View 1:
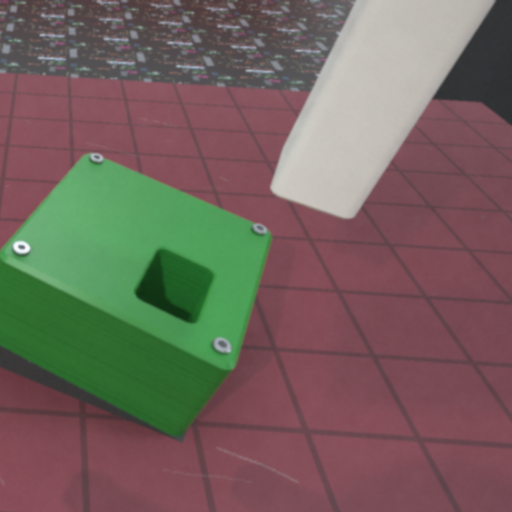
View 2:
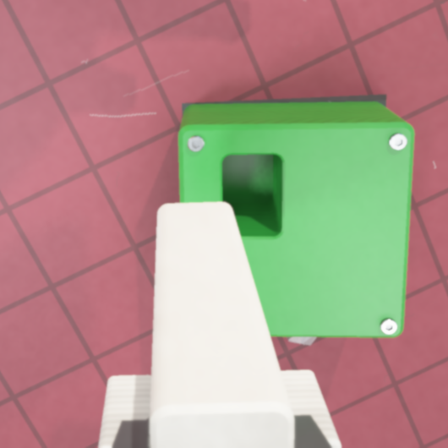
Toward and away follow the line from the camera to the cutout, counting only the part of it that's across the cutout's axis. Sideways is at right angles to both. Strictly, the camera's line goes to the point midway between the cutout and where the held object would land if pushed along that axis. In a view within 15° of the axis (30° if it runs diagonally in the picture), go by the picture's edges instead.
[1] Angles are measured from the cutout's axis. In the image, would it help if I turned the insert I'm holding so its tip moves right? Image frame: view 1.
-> No

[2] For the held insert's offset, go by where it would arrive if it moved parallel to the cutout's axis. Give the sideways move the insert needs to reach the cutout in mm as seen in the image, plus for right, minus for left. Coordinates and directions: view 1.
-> -17 mm

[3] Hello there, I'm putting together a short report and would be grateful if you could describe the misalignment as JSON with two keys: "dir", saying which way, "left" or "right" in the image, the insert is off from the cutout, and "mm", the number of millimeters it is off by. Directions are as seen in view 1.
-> {"dir": "right", "mm": 17}

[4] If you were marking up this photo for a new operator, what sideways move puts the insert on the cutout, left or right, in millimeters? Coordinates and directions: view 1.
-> Left, 17 mm
